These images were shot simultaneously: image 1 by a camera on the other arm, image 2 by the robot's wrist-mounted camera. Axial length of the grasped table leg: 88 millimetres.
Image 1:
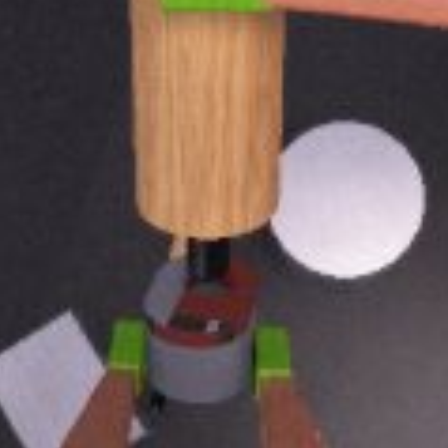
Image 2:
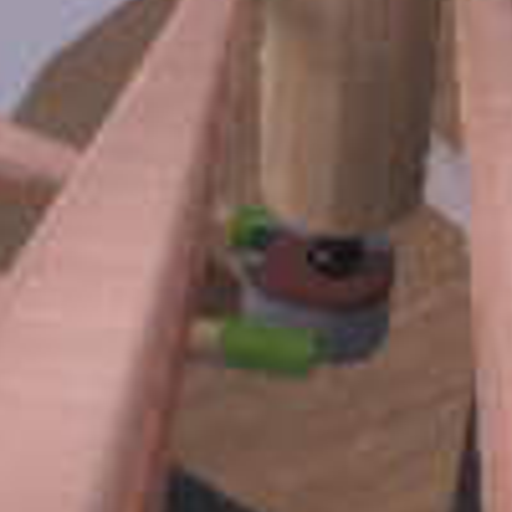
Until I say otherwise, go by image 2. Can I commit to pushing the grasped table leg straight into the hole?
Yes. It's lined up and straight, so push it straight in.
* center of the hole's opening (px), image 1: [208, 280]
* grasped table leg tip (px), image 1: [207, 271]
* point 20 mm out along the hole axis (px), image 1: [208, 189]
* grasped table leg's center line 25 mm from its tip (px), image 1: [207, 154]
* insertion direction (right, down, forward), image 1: [0.01, 0.92, 0.40]
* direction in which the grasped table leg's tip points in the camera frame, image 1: [0.01, 0.92, 0.40]
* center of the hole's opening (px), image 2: [338, 258]
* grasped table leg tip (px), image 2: [339, 249]
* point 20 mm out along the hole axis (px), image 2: [343, 172]
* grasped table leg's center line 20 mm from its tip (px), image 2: [344, 161]
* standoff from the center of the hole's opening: 2 mm
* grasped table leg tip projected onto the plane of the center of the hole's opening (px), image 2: [339, 258]
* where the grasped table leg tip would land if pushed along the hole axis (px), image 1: [207, 280]
